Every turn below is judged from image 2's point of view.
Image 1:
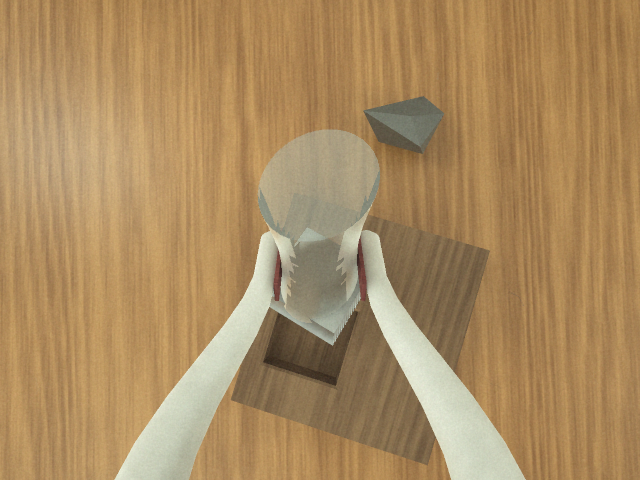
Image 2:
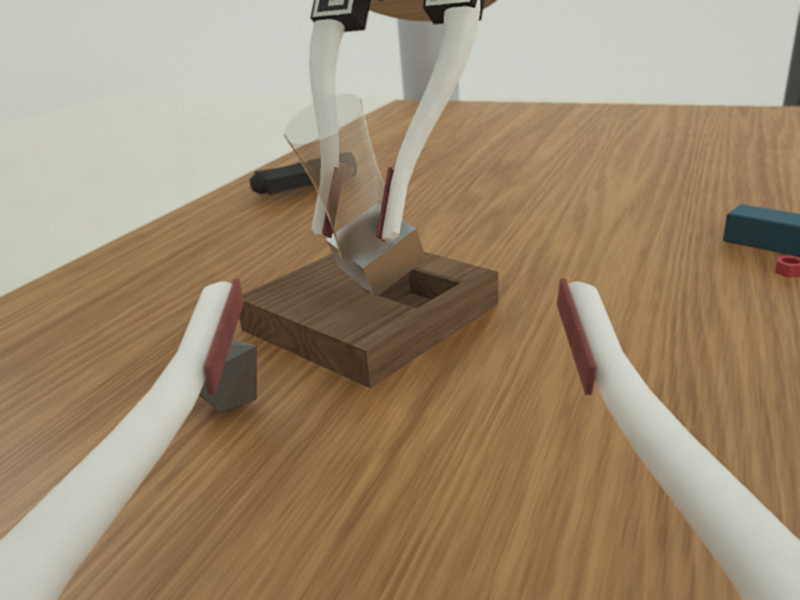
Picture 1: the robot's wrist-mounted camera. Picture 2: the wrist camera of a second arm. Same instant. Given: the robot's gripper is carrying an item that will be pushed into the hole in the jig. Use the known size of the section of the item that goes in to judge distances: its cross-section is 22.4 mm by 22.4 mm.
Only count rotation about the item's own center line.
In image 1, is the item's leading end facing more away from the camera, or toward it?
Away
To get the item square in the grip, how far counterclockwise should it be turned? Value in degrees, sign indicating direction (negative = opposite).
32
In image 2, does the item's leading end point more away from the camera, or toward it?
Away
